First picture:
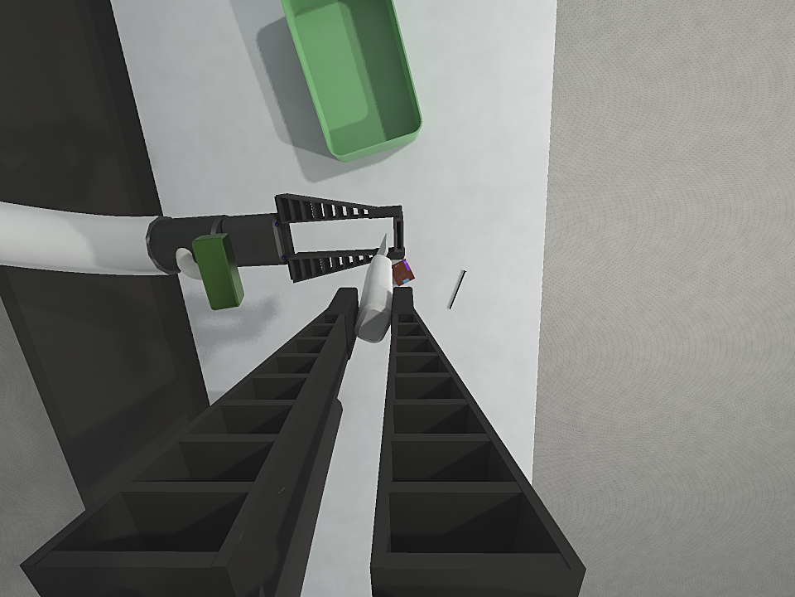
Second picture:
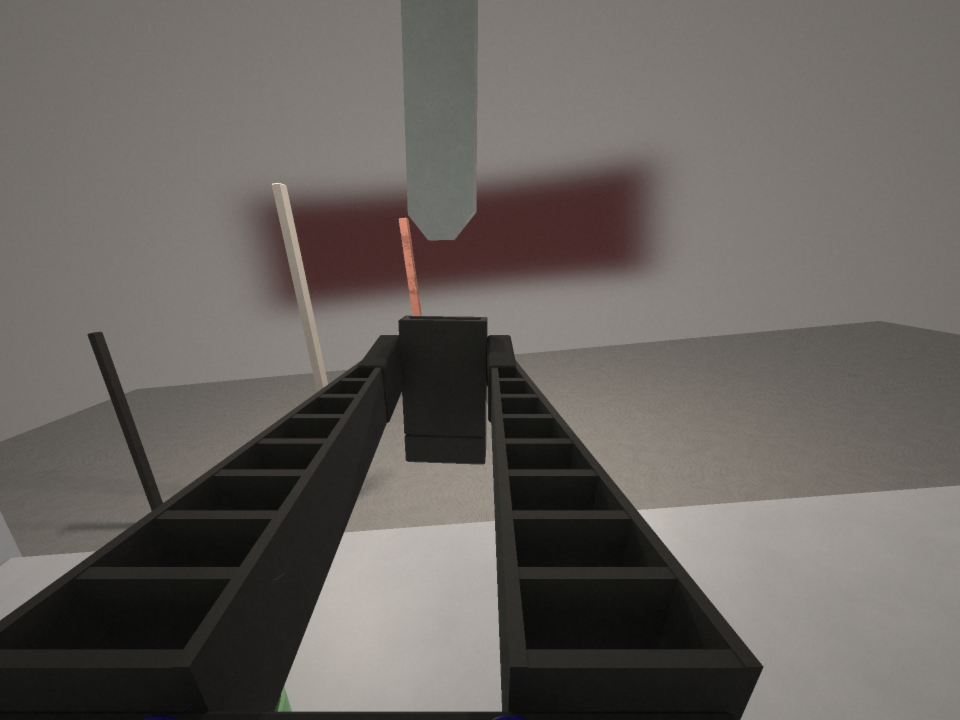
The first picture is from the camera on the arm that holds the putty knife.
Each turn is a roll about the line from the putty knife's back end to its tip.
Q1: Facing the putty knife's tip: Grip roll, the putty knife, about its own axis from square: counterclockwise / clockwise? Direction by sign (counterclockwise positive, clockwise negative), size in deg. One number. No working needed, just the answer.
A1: 26
